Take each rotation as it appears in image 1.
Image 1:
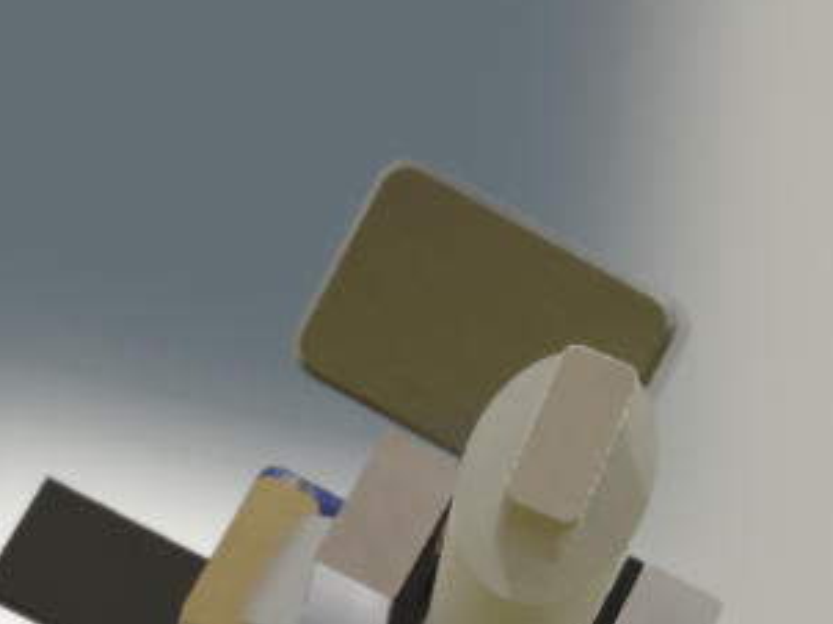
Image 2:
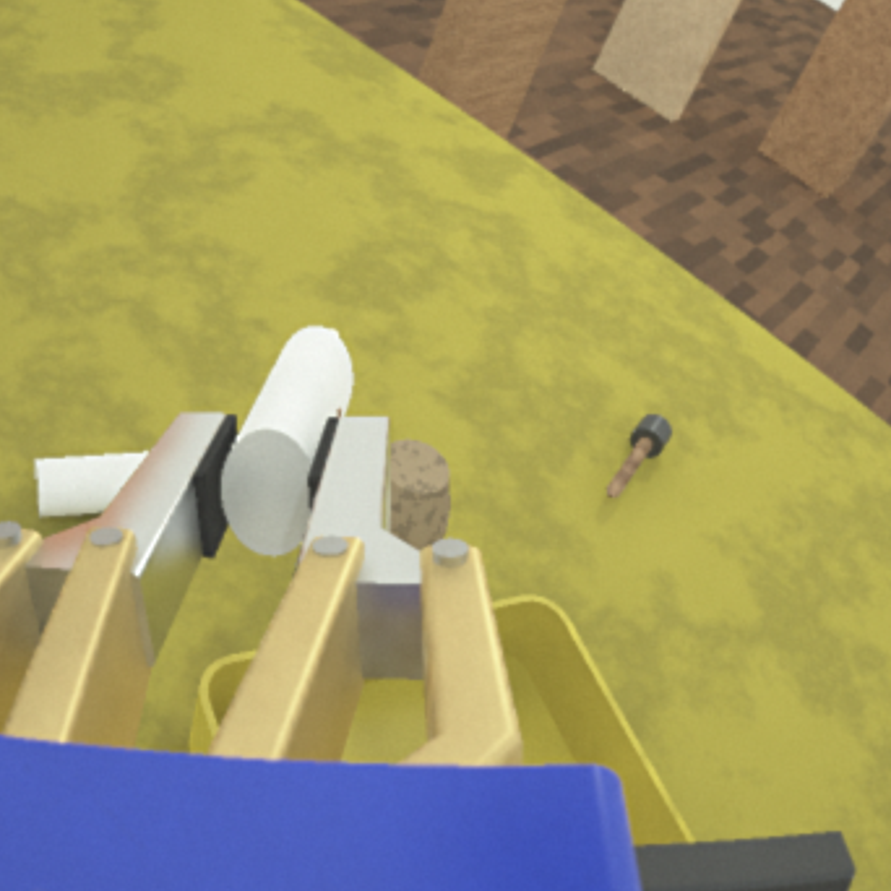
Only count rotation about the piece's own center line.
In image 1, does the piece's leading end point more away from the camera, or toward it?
toward
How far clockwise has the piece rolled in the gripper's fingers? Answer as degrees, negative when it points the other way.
-5
